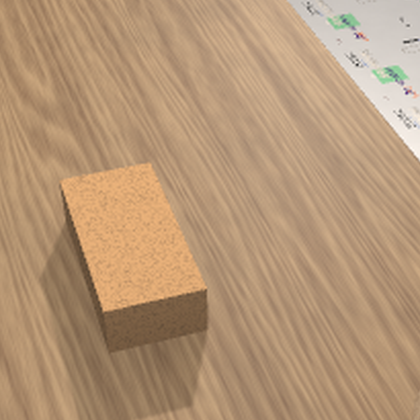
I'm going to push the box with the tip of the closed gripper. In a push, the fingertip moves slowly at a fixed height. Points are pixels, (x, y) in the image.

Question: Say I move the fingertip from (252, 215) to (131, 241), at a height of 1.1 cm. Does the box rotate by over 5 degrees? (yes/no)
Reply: yes
